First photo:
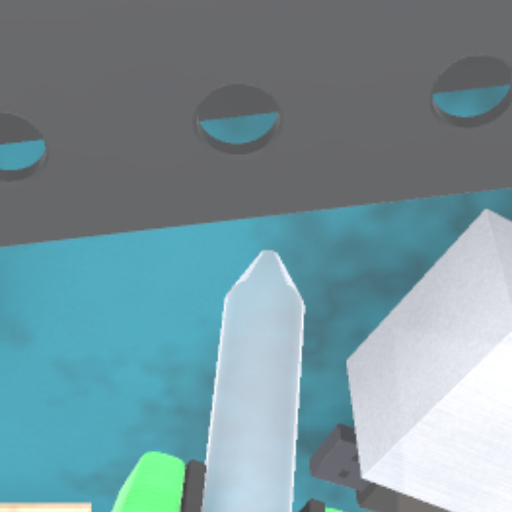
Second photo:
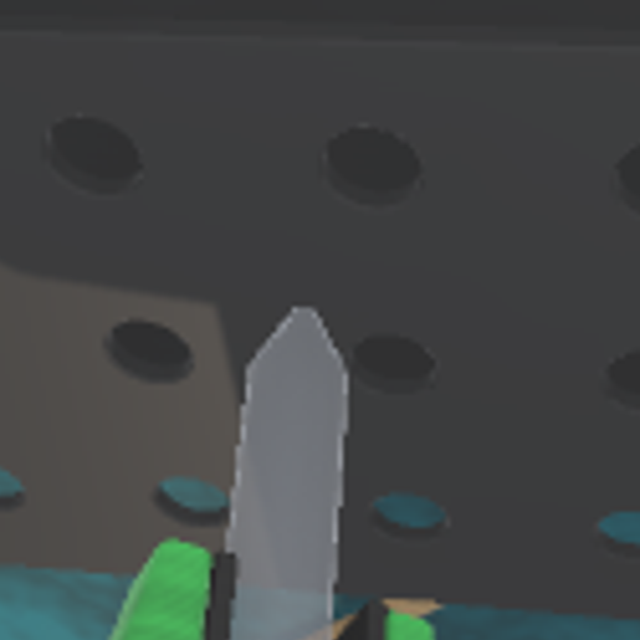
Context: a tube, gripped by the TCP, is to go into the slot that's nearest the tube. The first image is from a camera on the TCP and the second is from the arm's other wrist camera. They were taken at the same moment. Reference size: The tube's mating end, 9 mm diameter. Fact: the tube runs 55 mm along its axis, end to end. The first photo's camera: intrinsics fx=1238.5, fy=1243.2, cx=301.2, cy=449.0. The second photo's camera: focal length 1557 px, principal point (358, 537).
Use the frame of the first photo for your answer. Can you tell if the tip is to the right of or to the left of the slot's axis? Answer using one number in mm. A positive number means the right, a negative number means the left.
2.5

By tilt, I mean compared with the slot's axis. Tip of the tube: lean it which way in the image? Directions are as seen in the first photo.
Left

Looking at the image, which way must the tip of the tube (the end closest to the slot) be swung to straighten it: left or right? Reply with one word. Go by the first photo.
left

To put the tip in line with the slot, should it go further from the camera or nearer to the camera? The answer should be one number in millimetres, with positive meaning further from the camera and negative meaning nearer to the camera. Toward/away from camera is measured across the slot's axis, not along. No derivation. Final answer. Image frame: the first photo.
-2.4

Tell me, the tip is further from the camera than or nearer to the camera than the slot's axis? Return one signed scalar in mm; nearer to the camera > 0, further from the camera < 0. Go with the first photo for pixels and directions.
-2.4

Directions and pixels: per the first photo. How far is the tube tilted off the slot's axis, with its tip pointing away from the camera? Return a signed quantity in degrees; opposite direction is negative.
-2.3

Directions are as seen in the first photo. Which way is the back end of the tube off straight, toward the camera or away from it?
Away from the camera, by 2.3°.
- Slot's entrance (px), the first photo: (238, 122)
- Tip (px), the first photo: (268, 256)
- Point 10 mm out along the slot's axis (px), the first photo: (241, 171)
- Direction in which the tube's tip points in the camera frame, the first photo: [0.05, -0.79, 0.62]
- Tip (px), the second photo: (304, 314)
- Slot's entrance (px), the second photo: (370, 170)
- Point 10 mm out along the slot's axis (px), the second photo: (354, 238)
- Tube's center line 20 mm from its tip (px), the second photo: (288, 478)
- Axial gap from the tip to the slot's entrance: 23.2 mm
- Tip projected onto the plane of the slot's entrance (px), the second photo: (345, 150)
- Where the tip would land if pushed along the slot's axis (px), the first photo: (259, 137)

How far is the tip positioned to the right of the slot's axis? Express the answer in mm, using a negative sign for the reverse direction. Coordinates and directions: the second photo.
-3.0

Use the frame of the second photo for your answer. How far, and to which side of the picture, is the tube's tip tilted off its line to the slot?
6.1° to the left

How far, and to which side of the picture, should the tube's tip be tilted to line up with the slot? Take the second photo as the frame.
6.1° to the right

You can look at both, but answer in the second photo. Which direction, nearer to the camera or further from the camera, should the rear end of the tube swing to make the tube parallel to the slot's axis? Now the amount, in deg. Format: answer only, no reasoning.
Further, 3.8°

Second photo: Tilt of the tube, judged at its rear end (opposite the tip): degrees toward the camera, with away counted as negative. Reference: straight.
3.8°
